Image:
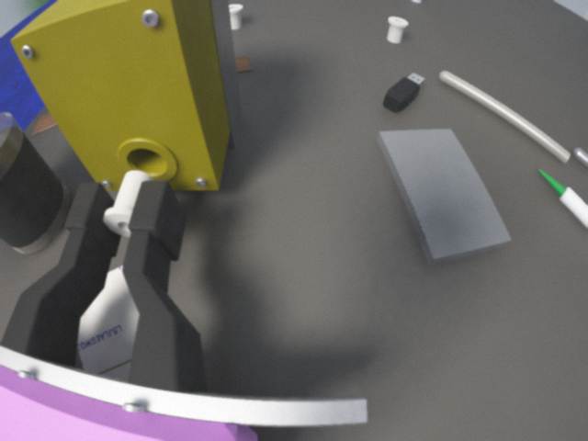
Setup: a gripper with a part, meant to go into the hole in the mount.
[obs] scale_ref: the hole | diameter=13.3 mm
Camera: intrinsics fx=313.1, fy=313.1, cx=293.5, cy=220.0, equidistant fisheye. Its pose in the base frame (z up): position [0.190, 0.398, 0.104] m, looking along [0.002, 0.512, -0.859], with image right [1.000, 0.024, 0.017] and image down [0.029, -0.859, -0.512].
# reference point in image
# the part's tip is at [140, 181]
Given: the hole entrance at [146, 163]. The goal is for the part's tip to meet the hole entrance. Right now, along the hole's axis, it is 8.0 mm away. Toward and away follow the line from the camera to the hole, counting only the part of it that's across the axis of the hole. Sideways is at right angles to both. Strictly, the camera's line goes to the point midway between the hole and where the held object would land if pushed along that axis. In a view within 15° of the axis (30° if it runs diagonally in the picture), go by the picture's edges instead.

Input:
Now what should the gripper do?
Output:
It's lined up and straight, so push it straight in.
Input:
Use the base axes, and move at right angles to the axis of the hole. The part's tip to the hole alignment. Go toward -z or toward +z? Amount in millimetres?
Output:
0 mm
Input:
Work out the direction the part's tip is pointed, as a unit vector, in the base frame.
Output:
[-0.01, 1.00, 0.00]
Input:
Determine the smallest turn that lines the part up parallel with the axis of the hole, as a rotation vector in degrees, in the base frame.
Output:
[0, 0, 0]
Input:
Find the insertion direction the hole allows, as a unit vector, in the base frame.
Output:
[-0.02, 1.00, 0.00]
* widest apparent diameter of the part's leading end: 32 px
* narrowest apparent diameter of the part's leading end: 18 px
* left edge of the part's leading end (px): [125, 176]
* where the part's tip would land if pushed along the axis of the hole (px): [146, 163]
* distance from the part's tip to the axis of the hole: 0 mm
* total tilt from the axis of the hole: 0 degrees
